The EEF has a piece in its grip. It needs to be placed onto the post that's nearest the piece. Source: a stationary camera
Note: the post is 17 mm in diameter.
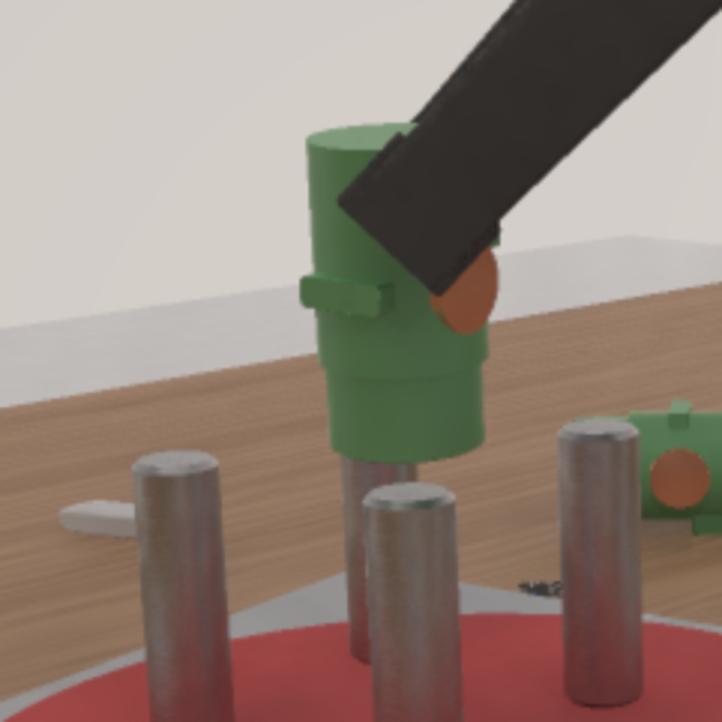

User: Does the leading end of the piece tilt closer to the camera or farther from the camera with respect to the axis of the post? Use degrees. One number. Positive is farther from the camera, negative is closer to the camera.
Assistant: 4
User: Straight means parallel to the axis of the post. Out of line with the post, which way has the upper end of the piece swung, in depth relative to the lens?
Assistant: Toward the lens
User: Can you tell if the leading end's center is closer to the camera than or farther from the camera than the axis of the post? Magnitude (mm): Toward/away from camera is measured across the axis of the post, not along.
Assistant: Unclear from this view: somewhere between 1.0 mm farther and 12.0 mm farther. I'd look again from closer, or from another side.
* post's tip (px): (408, 492)
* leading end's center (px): (407, 441)
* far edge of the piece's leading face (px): (406, 420)
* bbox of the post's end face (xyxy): [370, 482, 447, 501]
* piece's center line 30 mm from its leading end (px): (400, 281)
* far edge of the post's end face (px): (408, 482)
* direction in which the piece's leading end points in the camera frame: [0.02, 0.95, 0.31]
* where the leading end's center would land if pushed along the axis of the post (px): (409, 487)
